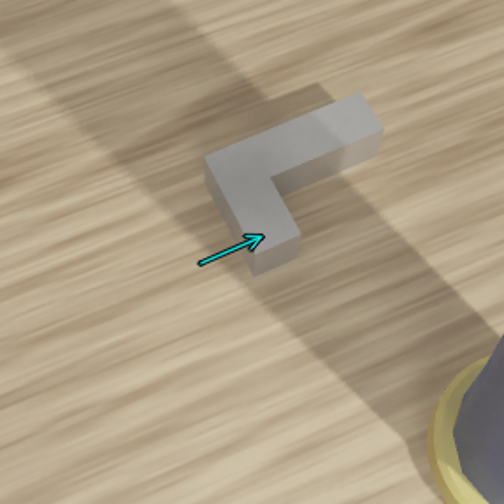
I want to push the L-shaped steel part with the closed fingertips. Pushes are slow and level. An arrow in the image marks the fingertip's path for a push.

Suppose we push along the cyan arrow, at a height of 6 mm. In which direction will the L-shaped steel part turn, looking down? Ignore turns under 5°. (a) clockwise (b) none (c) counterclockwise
c
